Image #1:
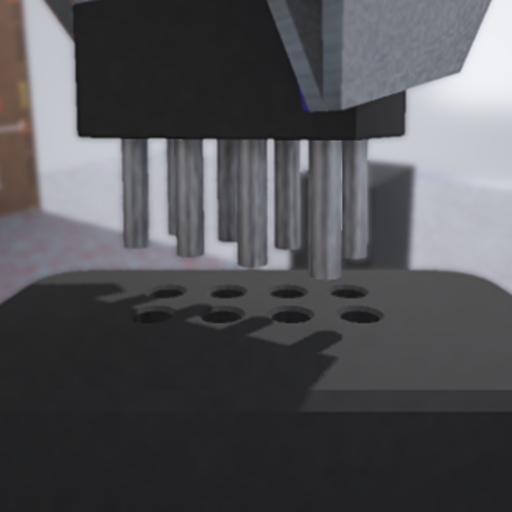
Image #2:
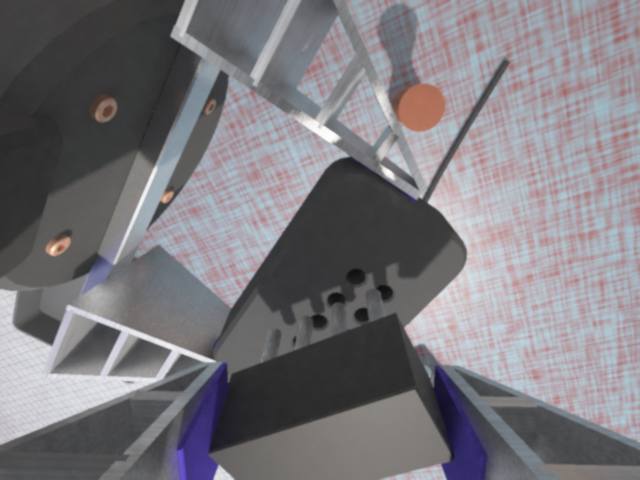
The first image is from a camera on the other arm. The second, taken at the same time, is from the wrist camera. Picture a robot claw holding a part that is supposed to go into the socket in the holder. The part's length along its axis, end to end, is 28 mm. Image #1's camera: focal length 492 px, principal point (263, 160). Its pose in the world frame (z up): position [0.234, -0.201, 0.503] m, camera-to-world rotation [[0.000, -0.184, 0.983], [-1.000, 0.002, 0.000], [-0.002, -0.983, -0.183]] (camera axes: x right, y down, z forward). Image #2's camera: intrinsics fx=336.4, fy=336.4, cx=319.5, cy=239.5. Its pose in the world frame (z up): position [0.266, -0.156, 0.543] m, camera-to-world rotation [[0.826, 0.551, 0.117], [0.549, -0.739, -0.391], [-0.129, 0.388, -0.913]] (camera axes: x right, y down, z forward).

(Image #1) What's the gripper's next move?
Roll the part 29.4 degrees anticlockwise, as seen from its tail end. Shift the part 1.9 mm to the right and 4.3 mm away from the viewer. Then slide it straight in.

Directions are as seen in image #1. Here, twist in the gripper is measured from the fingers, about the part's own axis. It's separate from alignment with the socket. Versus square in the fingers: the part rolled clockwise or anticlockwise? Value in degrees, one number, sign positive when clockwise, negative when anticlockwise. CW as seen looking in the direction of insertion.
-26.7
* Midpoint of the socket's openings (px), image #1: (256, 301)
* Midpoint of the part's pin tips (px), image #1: (240, 250)
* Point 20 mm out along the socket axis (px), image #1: (256, 140)
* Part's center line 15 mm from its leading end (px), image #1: (239, 119)
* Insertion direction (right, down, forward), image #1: [0.00, 1.00, 0.06]
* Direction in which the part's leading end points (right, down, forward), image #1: [0.01, 1.00, 0.07]
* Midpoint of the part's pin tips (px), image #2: (330, 327)
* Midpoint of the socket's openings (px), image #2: (340, 319)
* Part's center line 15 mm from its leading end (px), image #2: (330, 383)
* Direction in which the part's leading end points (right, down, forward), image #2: [0.03, -0.45, 0.89]
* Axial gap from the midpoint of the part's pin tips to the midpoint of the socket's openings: 7.5 mm
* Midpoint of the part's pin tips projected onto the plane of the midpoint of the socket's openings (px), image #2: (330, 306)
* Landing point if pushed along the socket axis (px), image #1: (240, 315)
